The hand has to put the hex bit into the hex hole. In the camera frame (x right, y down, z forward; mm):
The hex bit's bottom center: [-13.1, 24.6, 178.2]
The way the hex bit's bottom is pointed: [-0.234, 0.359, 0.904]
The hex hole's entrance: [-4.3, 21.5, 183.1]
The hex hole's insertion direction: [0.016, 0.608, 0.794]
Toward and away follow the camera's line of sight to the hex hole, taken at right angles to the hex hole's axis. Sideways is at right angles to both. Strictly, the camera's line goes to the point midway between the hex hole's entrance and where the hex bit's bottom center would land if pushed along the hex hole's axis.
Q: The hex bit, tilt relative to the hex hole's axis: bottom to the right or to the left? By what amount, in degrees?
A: Left, 12°

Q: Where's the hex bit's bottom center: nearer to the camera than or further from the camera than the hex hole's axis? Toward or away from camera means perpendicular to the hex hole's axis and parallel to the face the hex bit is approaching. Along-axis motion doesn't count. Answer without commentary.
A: Nearer

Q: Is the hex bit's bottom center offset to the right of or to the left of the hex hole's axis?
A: Left

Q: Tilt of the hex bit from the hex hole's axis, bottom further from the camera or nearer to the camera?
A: Further
